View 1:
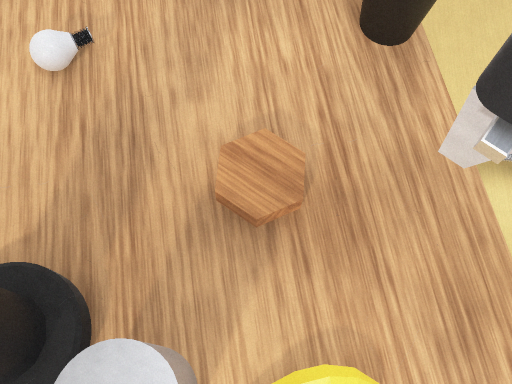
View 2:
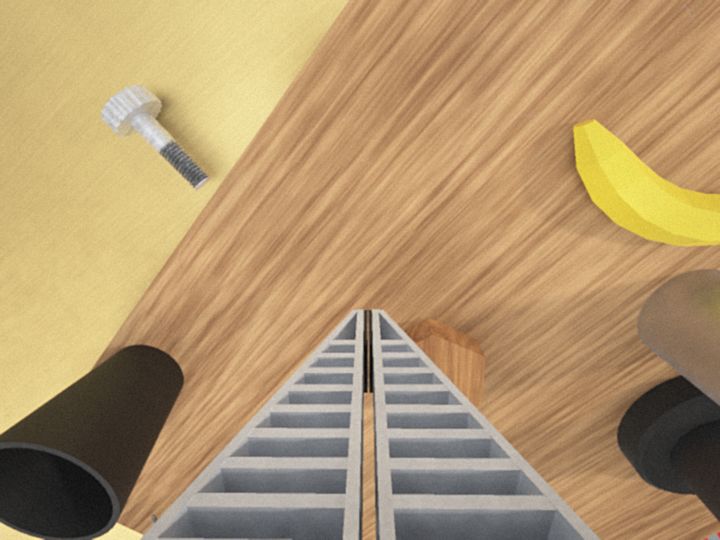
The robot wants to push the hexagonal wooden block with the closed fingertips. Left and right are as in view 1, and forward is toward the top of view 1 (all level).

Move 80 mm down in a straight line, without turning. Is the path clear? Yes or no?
Yes
